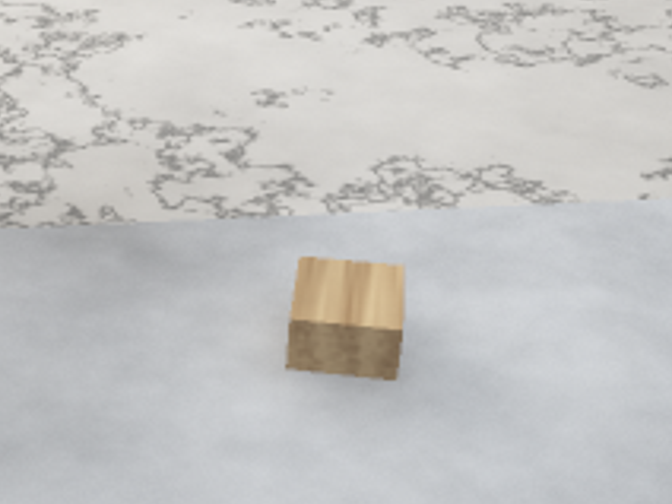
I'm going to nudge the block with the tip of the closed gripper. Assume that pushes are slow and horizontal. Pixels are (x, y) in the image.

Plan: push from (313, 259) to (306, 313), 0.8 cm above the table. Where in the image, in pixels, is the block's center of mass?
(346, 316)

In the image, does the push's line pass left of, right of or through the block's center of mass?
Left of it

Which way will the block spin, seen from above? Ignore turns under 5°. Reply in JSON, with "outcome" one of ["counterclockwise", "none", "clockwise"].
{"outcome": "counterclockwise"}
